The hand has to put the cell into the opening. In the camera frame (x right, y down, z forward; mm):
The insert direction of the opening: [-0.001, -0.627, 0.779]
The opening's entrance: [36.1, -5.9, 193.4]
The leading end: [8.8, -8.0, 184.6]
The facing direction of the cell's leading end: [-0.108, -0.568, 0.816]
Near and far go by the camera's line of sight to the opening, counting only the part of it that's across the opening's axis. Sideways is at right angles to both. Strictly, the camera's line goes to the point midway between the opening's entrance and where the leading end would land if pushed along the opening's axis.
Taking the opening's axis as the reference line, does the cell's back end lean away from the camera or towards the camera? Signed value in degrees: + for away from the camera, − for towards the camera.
-2.8

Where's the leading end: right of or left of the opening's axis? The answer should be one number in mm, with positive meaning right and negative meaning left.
-25.3

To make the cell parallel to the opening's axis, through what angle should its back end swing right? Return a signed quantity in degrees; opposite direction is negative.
-6.8

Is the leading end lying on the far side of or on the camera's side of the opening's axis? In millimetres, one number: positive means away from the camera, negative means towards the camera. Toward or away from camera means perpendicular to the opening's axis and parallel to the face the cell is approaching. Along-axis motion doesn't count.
-12.4
